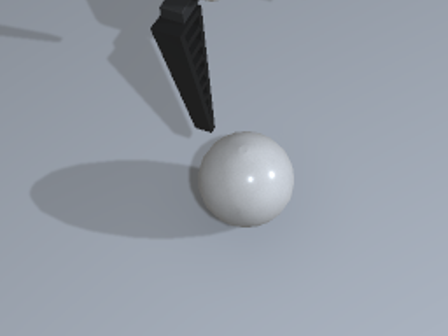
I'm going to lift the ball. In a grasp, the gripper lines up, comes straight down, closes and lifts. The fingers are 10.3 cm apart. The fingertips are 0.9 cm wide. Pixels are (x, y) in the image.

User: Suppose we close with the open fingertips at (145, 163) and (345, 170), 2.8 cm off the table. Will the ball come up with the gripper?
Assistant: Yes.
